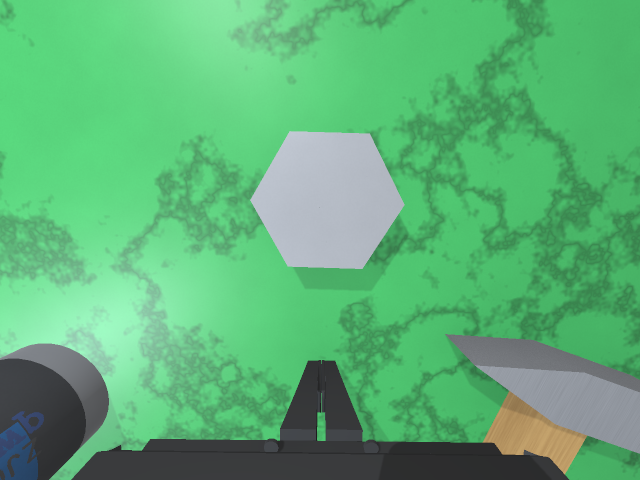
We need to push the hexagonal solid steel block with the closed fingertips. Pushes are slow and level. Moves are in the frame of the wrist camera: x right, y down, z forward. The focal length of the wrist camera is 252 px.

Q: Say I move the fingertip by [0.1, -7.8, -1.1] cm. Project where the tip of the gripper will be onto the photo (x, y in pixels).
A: [323, 230]

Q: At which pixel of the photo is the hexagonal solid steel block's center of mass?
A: [326, 202]

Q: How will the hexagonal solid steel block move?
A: It slides along with almost no turn.

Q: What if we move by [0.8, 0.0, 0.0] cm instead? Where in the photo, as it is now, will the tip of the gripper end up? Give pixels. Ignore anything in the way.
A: [336, 368]
